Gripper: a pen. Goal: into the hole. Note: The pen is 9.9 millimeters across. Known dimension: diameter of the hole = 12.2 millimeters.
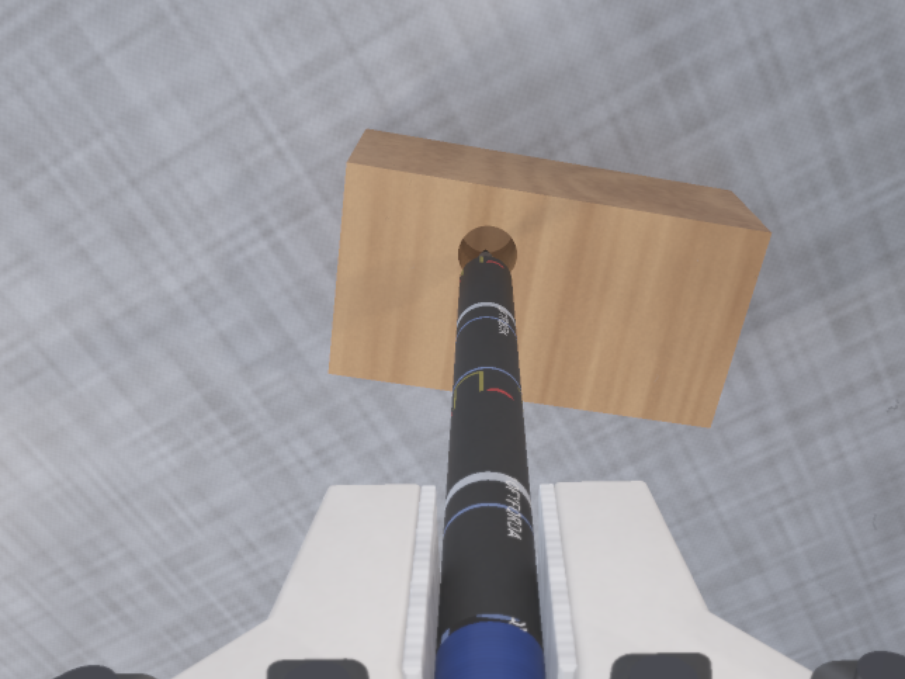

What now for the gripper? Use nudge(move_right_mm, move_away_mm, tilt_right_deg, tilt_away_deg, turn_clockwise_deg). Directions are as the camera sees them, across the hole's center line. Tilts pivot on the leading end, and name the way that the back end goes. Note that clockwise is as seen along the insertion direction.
nudge(0.4, 0.6, 0, 0, 0)

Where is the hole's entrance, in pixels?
[487, 254]

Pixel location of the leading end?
[485, 252]

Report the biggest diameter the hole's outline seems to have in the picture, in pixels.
59 px

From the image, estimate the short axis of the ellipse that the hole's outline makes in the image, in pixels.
57 px

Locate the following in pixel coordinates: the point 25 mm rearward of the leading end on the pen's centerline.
[485, 294]

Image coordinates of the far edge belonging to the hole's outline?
[488, 283]

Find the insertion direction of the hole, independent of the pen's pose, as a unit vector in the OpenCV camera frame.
[-0.02, -0.48, 0.88]

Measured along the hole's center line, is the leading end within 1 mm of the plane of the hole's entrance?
yes

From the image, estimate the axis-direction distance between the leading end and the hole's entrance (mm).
0.2 mm

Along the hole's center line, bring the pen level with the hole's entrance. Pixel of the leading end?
[485, 251]

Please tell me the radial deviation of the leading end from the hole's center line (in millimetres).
0.8 mm
